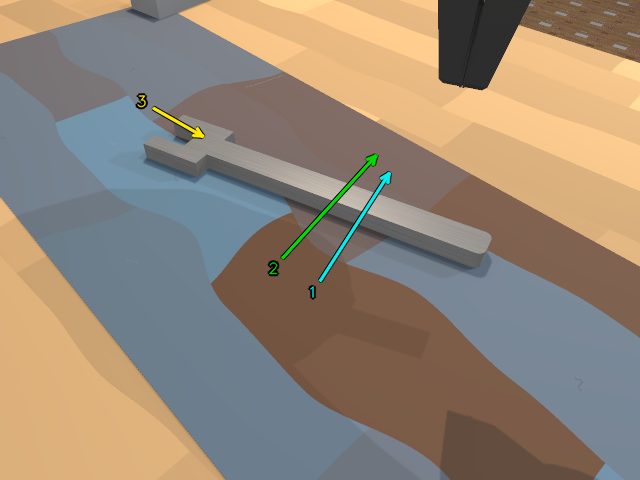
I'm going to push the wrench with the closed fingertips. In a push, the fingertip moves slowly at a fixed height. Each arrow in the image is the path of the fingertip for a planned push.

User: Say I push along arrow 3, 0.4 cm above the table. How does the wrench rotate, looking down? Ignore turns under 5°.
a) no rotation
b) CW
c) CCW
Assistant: a
